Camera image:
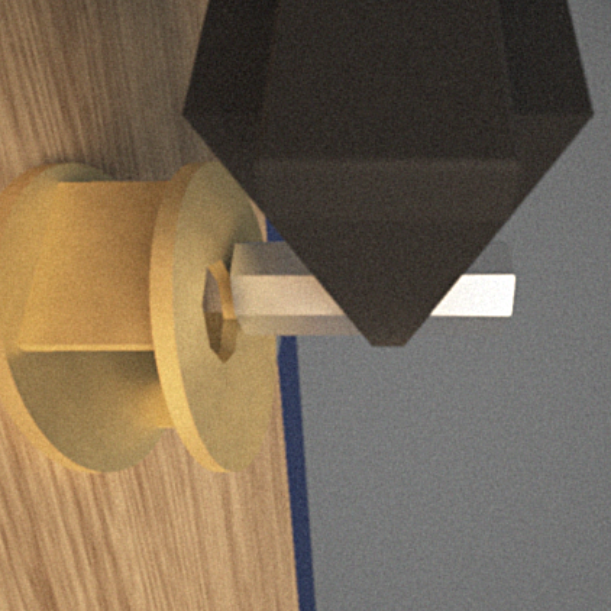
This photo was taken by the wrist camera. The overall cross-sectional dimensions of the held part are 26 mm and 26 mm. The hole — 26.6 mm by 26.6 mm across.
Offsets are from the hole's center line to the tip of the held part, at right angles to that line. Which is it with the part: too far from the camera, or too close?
Too far from the camera, 12.8 mm.
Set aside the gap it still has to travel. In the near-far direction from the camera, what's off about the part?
It's too far from the camera.
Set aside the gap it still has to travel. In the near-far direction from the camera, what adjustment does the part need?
Move it nearer the camera.
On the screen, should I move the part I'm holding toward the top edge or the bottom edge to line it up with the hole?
bottom
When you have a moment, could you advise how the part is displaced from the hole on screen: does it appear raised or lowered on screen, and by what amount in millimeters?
Raised, 6.7 mm
